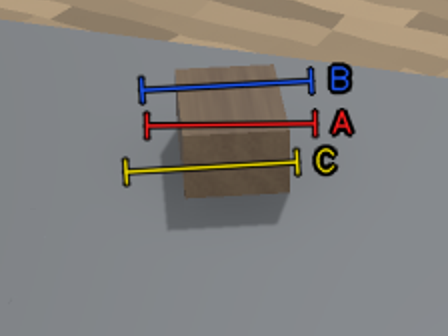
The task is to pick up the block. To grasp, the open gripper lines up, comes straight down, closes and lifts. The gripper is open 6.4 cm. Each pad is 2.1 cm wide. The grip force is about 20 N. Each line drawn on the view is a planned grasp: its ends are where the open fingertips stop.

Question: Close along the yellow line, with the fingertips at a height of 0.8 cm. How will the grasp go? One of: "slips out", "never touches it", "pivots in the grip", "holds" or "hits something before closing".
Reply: holds
